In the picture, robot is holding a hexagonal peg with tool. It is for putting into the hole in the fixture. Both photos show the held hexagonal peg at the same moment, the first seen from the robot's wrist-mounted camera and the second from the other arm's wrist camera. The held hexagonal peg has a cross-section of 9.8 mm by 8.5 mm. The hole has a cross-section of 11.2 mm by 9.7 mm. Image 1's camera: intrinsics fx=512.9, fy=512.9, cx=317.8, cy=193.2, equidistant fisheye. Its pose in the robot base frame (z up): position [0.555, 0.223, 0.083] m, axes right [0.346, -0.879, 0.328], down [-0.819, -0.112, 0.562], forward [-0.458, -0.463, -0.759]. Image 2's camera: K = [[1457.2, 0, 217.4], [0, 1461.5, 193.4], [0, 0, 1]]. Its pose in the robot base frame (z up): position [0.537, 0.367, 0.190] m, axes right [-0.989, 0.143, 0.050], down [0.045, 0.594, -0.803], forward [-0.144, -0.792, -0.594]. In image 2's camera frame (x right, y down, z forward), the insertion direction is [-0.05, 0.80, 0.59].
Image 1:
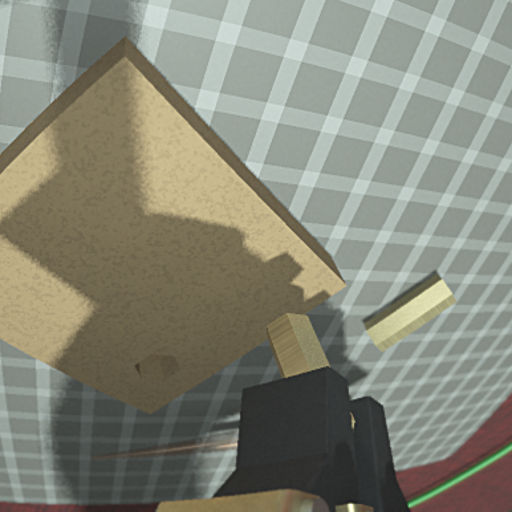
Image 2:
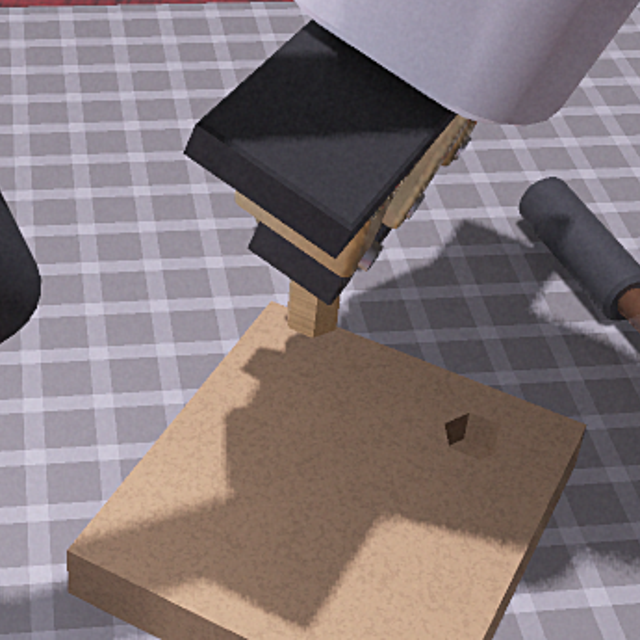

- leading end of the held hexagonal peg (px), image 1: [287, 328]
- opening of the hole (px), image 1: [157, 367]
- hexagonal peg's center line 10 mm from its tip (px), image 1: [303, 366]
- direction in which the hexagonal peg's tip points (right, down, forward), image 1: [-0.33, -0.56, 0.76]
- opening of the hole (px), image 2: [474, 435]
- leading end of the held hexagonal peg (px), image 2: [311, 319]
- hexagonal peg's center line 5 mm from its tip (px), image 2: [313, 297]
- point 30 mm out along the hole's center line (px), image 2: [504, 302]
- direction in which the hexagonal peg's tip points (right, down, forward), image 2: [-0.05, 0.81, 0.59]
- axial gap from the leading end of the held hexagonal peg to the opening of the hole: 9.4 mm
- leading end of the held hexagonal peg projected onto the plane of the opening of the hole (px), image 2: [306, 358]
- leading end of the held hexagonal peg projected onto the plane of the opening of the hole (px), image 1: [274, 295]

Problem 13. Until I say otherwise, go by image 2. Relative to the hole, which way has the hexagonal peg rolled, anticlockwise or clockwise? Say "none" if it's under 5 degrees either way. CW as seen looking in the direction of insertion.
none

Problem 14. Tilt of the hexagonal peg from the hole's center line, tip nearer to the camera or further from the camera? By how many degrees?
0 degrees

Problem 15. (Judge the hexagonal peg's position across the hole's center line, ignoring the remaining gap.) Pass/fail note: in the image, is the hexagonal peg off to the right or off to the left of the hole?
Off to the left

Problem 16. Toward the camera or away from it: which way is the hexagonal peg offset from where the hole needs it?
Away

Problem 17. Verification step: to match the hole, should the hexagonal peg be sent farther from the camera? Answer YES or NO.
NO
